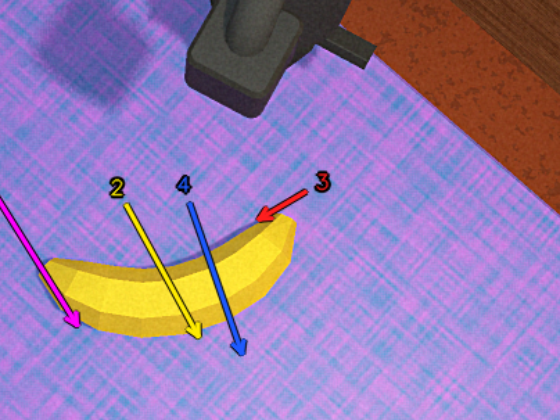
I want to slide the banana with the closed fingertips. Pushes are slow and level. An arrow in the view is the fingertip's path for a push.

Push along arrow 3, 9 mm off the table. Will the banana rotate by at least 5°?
No.
